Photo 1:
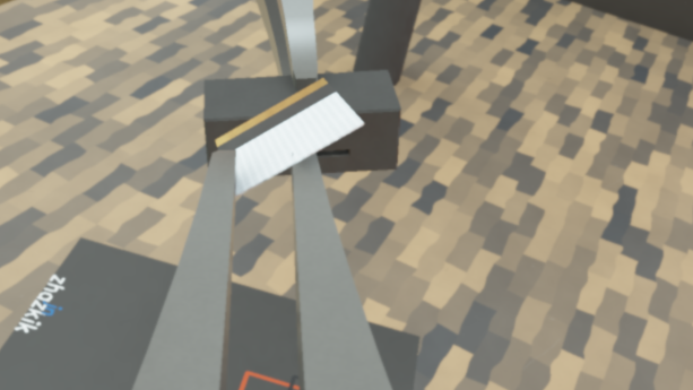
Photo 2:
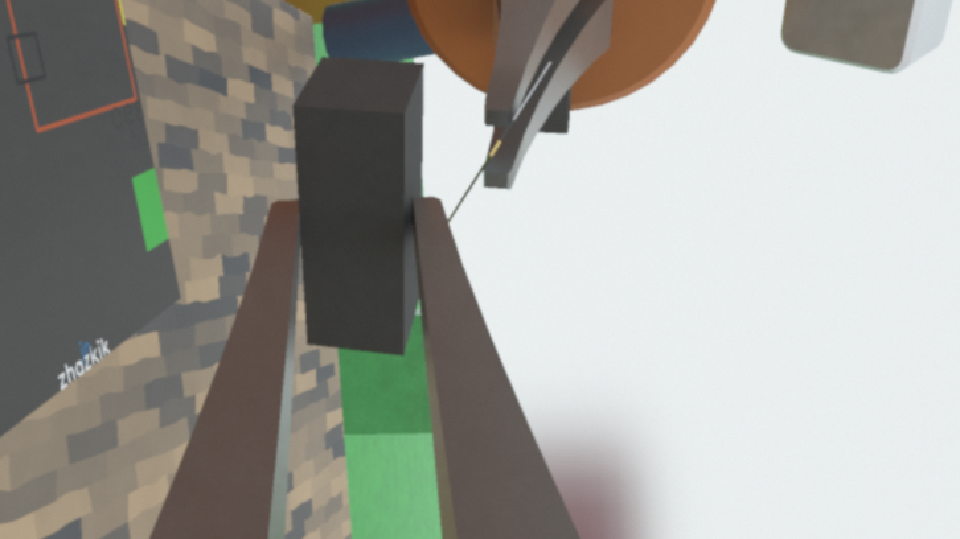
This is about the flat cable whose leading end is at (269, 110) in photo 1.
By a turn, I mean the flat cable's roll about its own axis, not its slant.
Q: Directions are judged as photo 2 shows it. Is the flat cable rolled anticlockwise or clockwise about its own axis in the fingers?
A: clockwise

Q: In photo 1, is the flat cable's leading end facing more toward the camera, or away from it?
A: away

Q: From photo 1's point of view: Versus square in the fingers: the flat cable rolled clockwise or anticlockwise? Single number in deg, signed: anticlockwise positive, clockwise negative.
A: 29

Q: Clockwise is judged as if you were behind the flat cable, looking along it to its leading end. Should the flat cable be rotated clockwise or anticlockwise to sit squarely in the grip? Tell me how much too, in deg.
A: 29° clockwise
